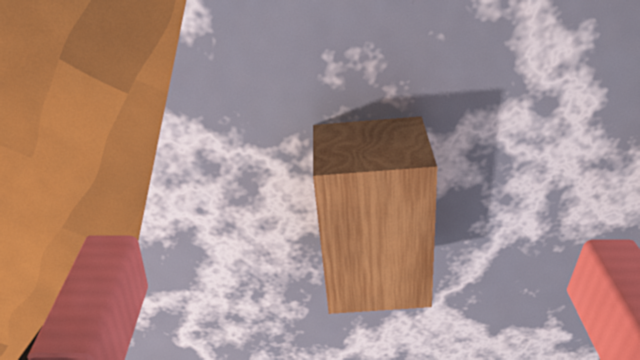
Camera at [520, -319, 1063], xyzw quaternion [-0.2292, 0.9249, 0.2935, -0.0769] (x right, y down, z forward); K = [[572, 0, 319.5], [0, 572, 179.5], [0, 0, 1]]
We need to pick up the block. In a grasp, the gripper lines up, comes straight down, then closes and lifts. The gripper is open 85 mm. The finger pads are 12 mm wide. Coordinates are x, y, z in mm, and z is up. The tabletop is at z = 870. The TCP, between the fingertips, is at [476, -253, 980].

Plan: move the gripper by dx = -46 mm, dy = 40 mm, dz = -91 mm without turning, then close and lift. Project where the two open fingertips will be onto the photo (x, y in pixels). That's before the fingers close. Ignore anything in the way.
[285, 207] and [506, 209]

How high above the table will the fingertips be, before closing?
20 mm

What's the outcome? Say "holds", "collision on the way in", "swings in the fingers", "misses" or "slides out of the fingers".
holds
